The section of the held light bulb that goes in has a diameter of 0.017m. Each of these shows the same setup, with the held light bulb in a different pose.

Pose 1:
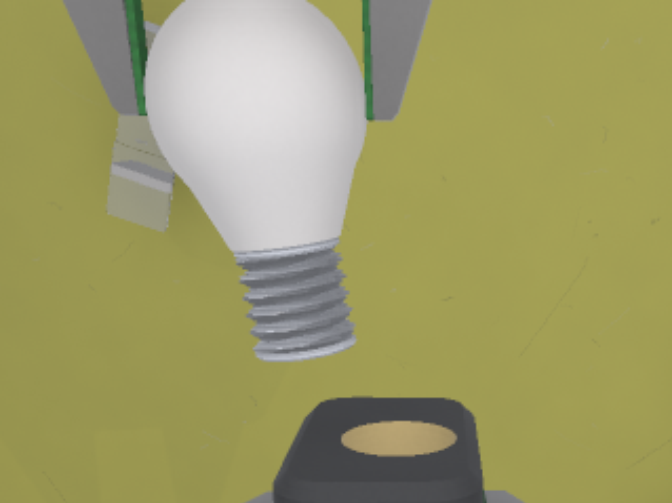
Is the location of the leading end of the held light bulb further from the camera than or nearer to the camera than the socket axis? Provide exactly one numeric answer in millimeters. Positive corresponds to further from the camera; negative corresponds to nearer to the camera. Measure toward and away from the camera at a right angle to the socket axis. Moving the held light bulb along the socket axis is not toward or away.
+10
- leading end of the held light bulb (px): (307,349)
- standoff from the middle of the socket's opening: 12 mm

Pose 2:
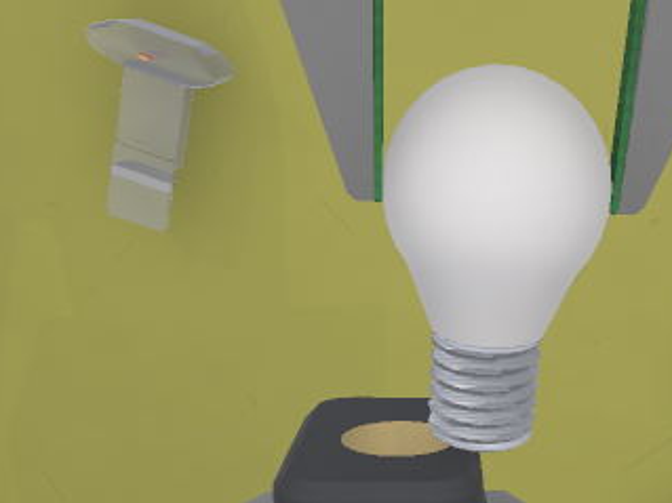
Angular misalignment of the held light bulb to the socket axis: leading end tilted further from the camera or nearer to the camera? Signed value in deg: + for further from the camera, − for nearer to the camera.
+9
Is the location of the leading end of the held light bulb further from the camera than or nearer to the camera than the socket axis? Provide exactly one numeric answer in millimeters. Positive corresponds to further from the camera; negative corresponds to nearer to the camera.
-1
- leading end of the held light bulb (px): (480,430)
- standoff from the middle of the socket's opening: 2 mm

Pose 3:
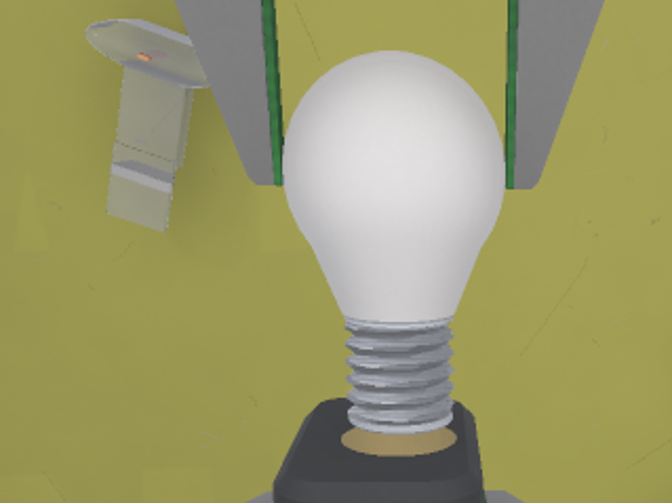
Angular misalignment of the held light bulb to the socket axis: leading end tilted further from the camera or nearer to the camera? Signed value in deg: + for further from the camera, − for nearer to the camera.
0
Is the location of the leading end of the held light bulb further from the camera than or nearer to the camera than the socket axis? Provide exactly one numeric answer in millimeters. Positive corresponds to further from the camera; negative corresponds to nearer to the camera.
-1
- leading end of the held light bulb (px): (401,420)
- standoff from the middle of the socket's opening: 3 mm

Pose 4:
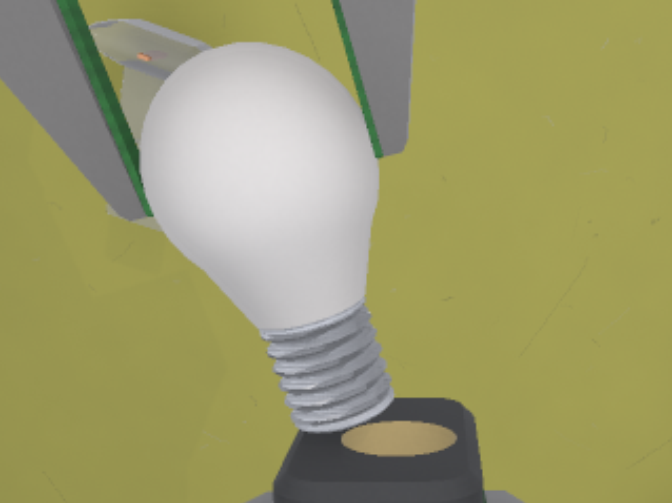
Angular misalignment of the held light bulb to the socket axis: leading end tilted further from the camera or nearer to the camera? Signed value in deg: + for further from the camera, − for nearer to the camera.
+7
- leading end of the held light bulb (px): (345,409)
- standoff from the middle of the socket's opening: 5 mm

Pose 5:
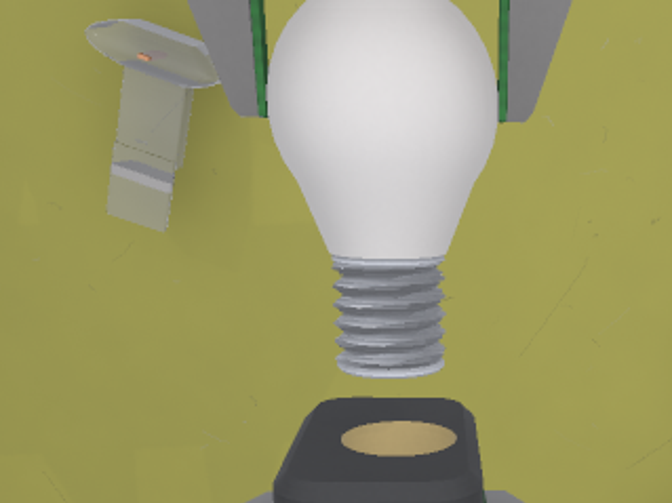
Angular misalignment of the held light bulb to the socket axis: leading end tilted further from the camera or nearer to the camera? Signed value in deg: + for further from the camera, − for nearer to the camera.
0
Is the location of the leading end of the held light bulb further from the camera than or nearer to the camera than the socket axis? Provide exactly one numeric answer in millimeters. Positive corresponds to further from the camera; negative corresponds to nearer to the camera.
-2
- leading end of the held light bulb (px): (391,367)
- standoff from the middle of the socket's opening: 12 mm
